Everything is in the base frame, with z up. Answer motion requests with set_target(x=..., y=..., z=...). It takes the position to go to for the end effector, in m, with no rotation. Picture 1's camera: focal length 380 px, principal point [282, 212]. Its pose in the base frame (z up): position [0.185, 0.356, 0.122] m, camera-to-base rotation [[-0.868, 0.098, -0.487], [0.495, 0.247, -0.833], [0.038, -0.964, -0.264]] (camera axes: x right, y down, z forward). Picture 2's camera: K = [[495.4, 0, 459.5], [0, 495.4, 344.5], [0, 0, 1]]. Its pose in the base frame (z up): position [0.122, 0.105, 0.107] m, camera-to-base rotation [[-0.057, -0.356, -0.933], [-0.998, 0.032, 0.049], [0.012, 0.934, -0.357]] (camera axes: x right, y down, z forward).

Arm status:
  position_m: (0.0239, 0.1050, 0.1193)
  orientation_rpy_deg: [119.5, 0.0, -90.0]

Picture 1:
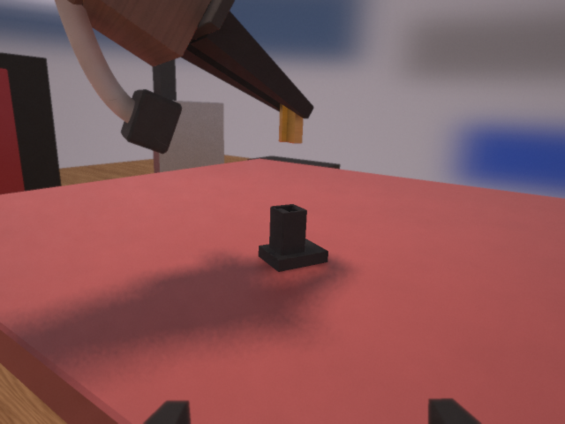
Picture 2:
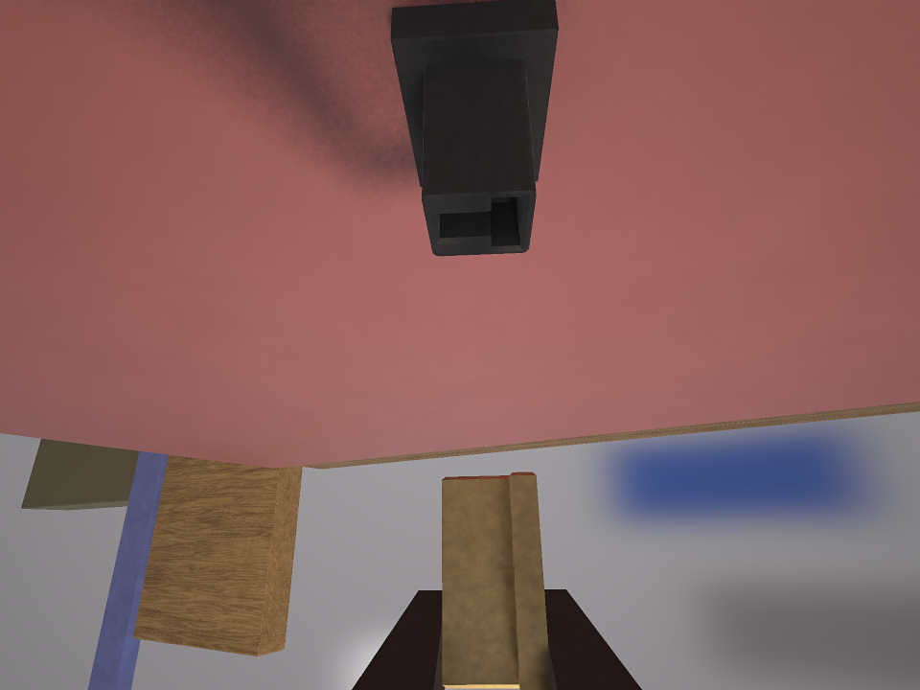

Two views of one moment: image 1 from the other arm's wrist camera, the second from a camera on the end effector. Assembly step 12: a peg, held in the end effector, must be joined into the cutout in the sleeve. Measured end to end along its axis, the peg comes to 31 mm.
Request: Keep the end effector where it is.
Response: set_target(x=0.0239, y=0.1050, z=0.1193)
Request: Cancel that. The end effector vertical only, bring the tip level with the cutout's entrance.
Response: set_target(x=0.0239, y=0.1050, z=0.0676)
